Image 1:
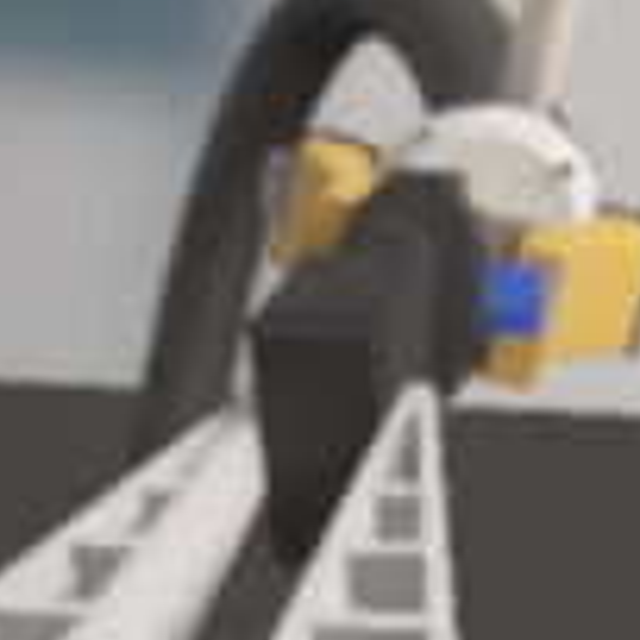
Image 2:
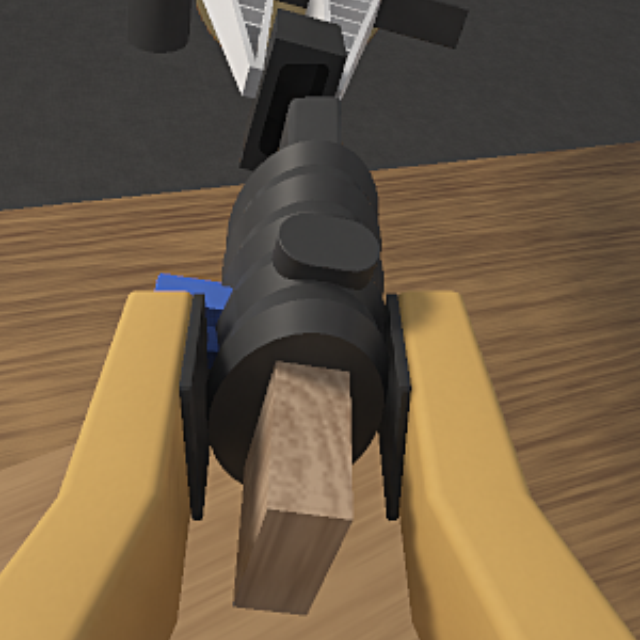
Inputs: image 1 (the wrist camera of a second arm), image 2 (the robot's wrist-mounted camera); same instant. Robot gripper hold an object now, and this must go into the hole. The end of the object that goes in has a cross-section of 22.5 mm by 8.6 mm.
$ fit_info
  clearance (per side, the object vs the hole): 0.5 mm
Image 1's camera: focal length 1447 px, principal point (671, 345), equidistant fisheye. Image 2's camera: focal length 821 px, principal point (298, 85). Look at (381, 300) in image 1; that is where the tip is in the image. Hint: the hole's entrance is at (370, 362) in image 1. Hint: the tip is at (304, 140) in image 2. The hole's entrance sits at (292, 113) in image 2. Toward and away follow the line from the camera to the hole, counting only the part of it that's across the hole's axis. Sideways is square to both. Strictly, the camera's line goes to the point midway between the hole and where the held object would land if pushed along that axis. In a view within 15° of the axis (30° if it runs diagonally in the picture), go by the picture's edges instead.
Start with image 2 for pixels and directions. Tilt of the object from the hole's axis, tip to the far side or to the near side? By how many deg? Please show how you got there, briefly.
If it were straight, the object would be seen about 22° from end-on
It's seen about 40° from end-on
Its rear end leans 40 - 22 = 18° to the far side, so its tip points to the near side
Answer: Near side, 18°
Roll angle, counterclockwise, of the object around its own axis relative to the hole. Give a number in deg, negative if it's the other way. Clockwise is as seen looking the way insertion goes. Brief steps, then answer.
Across its tip, its midline runs from (282, 136) to (327, 143)
Matched to the hole, that would run from (282, 135) to (326, 145)
So it's rolled about 4° counterclockwise
Answer: 4
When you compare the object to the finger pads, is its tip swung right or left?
Right
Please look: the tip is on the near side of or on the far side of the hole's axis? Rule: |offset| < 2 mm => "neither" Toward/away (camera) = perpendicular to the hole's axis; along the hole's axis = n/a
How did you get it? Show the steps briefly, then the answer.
Image 2: tip at (304, 140), hole at (292, 113)
Image 1: tip at (381, 300), hole at (370, 362)
Let g be the gap along the axis, d the offset away from image 2's camera, and s the offset to the right in image 2
s ≈ 2.4 mm
In image 2 it looks 4.7 mm out along the axis: 0.35 g + 0.94 d - 0.02 s = 4.7
In image 1 it looks 8.0 mm out along the axis: 0.41 g - 0.88 d - 0.22 s = 8.0
Solving: g = 17.6 mm, d = -1.5 mm
Answer: neither
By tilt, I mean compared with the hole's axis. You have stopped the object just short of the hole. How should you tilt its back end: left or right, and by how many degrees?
Right, 2°
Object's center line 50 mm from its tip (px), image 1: (426, 294)
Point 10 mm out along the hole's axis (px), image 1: (385, 334)
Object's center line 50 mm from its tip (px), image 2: (295, 385)
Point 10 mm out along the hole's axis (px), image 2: (291, 132)
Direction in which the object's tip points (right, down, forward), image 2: [0.03, -0.59, 0.81]
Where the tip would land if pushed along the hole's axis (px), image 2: (303, 106)
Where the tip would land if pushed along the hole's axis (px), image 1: (354, 347)
